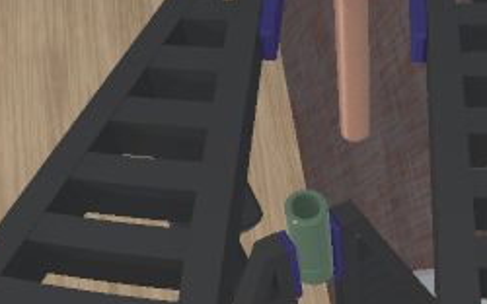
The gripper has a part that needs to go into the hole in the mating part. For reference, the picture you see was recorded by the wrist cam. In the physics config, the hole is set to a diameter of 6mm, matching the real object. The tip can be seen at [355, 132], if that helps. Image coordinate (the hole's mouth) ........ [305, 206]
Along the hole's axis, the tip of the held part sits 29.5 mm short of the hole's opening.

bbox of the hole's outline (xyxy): [290, 194, 321, 219]
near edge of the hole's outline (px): [306, 219]
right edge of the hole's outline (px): [321, 205]
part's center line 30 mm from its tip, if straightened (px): [351, 14]
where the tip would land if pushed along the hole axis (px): [358, 216]
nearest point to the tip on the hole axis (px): [295, 121]
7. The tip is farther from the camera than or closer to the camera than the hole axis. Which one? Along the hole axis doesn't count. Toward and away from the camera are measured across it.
closer
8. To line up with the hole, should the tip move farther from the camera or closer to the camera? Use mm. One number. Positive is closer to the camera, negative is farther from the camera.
-3.2
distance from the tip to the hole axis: 10.4 mm
